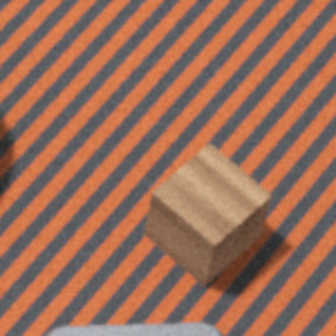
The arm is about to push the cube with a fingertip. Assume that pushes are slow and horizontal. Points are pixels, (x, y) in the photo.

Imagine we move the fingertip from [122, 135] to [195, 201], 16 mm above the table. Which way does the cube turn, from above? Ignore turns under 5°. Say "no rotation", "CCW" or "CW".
no rotation
